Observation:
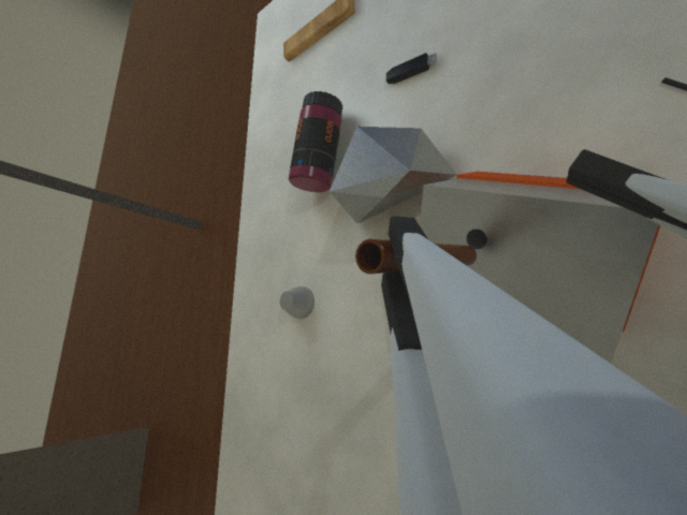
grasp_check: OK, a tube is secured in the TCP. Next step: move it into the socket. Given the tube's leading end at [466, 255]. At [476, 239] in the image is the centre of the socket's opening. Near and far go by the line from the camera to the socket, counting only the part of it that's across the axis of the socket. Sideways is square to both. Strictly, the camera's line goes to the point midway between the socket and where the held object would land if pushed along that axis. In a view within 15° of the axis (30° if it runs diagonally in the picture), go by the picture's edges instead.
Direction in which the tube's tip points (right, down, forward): [0.61, -0.01, 0.80]
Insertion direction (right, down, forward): [0.68, -0.25, 0.70]
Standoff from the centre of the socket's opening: 11.9 mm
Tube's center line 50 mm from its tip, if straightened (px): [403, 291]
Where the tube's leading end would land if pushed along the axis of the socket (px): [477, 249]

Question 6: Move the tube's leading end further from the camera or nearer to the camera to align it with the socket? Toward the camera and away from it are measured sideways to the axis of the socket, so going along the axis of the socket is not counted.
Nearer

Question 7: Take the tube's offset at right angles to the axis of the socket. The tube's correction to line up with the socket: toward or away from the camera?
Toward

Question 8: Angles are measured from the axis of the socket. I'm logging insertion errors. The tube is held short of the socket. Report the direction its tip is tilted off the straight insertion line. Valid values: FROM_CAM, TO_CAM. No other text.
FROM_CAM

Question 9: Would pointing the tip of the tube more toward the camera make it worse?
No

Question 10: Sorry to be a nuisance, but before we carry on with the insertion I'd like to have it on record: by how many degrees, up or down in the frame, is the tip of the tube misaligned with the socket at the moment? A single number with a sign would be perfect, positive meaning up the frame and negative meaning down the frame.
-9°

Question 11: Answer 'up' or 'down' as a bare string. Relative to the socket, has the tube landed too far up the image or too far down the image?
down

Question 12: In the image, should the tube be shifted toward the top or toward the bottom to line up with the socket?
Toward the top
